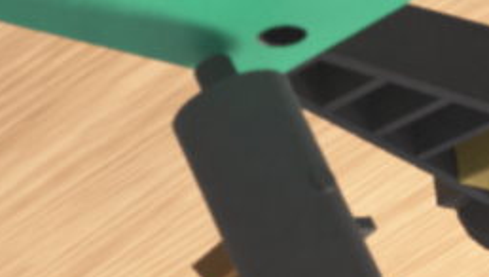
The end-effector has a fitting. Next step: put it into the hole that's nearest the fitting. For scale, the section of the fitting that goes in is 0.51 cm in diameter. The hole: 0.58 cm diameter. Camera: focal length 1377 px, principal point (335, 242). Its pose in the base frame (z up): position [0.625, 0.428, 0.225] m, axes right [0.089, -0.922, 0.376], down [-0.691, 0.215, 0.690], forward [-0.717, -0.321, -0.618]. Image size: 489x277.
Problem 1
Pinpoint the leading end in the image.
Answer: (212, 65)

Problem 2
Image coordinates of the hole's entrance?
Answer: (282, 36)

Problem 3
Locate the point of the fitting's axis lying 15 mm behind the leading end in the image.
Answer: (260, 169)

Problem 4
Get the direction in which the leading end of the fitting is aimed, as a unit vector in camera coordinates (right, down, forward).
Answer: [-0.41, -0.86, 0.29]

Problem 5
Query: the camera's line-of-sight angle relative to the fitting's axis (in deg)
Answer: 64

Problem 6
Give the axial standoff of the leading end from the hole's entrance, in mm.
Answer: 1

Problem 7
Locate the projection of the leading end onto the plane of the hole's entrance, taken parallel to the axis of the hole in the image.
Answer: (211, 58)

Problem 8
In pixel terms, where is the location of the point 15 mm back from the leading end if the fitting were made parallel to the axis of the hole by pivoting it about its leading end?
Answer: (222, 180)

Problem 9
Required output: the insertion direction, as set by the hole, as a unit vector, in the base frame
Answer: [0.45, -0.20, -0.87]

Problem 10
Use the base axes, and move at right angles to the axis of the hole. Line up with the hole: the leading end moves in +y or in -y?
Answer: -y

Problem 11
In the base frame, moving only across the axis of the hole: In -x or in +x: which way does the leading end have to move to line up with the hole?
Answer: +x

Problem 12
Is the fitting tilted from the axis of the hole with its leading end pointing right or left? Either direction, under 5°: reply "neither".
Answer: Left

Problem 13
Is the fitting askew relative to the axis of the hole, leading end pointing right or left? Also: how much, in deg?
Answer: 18° left

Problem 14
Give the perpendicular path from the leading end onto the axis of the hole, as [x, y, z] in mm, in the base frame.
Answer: [5.2, -7.4, 4.3]

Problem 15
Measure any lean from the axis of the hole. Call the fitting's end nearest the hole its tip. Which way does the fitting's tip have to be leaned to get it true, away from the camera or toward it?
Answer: Toward

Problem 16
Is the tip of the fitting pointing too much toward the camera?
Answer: No

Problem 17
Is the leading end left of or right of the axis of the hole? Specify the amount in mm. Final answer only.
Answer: 9 mm left

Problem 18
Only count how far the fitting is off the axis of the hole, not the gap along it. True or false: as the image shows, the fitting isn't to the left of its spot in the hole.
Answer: False

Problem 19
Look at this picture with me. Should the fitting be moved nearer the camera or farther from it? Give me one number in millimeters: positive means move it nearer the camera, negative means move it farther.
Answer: +5 mm
